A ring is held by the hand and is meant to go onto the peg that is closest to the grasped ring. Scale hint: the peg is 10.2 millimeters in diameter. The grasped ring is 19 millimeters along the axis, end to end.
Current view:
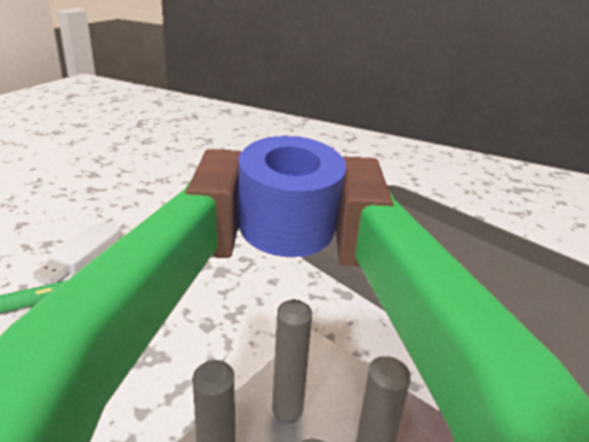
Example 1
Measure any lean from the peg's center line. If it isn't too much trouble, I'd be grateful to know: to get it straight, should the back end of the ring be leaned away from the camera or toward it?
Away
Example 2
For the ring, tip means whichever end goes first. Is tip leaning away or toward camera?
away
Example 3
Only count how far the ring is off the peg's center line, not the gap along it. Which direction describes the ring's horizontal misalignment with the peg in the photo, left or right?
Left
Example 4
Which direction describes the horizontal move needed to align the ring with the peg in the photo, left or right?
Right
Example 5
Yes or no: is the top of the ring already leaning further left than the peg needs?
no
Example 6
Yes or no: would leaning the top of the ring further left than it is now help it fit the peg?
yes
